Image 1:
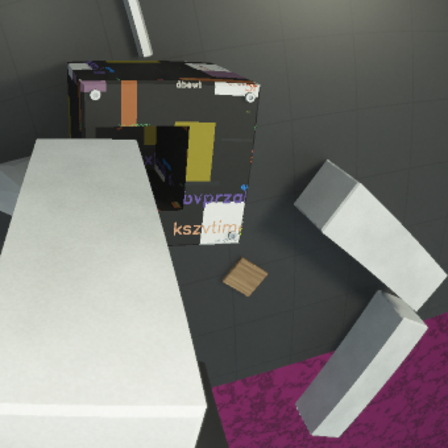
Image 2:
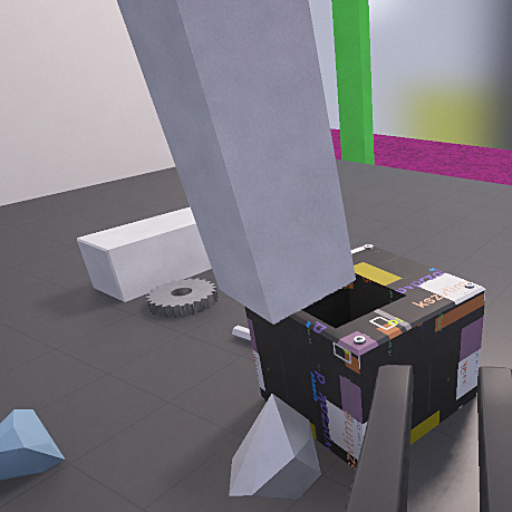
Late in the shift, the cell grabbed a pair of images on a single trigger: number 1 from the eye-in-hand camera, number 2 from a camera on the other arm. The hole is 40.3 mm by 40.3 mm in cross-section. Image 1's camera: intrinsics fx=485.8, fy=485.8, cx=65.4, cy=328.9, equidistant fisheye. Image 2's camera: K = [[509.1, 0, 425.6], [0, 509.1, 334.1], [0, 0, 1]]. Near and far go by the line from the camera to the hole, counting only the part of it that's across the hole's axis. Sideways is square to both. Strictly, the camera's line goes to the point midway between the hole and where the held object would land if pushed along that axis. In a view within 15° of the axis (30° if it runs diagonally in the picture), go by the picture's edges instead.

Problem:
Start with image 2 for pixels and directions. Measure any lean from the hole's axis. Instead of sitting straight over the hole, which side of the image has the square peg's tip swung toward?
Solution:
Right
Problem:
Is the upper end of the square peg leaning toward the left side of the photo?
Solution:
Yes
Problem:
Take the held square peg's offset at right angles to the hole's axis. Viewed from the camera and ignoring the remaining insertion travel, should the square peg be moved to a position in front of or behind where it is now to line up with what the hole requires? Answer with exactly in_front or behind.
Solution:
behind
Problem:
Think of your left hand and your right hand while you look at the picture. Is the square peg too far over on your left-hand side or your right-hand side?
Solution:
It's too far over on the left-hand side.
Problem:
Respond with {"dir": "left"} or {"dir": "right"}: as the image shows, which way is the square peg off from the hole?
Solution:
{"dir": "left"}
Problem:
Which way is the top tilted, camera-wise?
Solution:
Toward the camera.
